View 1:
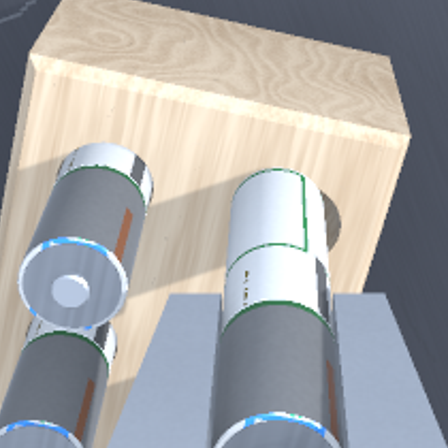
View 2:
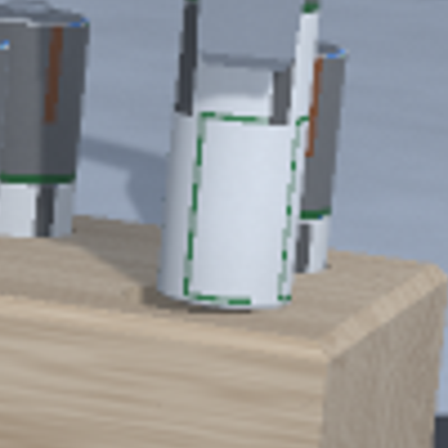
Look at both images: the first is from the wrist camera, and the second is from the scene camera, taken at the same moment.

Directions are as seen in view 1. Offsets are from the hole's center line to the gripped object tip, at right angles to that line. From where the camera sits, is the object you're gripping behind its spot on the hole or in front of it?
In front
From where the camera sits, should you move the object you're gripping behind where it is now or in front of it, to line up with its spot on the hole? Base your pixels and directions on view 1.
Behind
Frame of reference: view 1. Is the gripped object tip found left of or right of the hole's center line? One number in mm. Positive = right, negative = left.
-2
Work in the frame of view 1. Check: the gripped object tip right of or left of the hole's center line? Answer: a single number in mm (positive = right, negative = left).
-2
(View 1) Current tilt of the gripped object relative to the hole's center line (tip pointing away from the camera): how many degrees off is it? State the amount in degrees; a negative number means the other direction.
0
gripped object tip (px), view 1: [277, 207]
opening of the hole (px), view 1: [292, 225]
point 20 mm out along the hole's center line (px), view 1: [295, 309]
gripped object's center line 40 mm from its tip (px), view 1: [277, 399]
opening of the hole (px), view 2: [190, 299]
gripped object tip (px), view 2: [223, 297]
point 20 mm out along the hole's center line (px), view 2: [208, 112]
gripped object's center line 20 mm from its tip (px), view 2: [241, 111]
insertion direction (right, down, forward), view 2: [-0.08, 0.98, 0.17]
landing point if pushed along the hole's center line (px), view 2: [223, 298]
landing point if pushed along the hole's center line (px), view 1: [277, 206]
